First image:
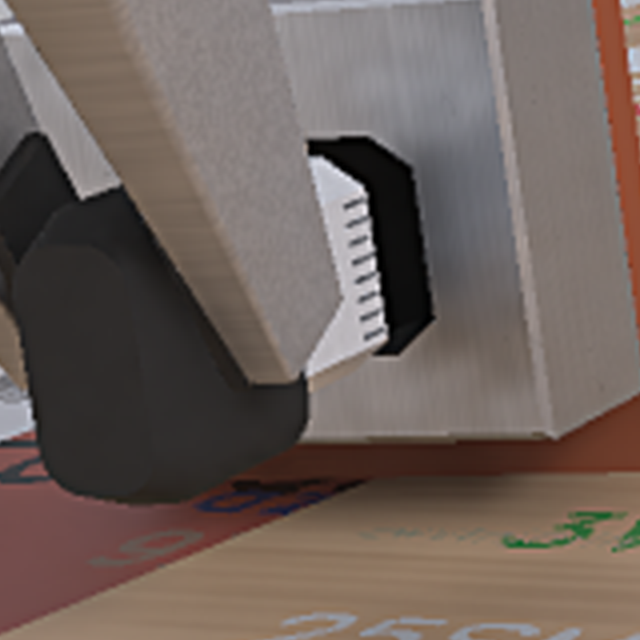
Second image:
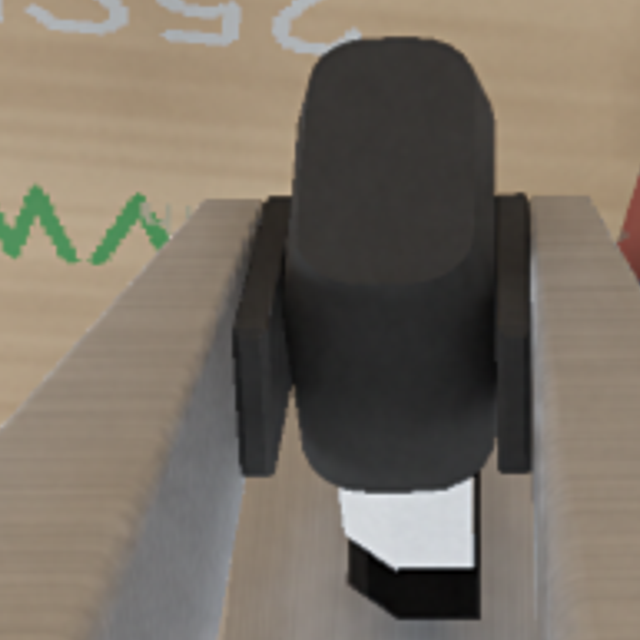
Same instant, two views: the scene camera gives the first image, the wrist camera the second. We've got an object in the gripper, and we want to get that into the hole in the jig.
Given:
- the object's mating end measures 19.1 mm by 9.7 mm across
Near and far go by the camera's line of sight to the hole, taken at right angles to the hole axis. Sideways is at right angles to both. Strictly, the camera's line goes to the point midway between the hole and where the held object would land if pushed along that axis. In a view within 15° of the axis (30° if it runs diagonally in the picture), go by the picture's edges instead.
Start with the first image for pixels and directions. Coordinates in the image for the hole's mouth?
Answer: (373, 246)

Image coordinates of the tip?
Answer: (329, 264)

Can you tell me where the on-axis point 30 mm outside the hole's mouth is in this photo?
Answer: (185, 325)

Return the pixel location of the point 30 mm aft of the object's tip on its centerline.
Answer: (134, 349)

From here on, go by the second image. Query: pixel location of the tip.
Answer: (411, 456)

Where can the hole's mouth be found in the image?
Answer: (415, 504)

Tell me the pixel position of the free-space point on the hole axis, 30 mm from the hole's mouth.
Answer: (399, 290)

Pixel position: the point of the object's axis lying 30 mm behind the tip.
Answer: (393, 222)

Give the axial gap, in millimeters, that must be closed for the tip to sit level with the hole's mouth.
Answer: 8 mm

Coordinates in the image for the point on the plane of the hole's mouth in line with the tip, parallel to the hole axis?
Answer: (414, 504)

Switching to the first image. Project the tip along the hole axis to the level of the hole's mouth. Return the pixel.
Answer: (373, 246)

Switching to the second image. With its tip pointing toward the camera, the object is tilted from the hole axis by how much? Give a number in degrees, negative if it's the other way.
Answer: 0
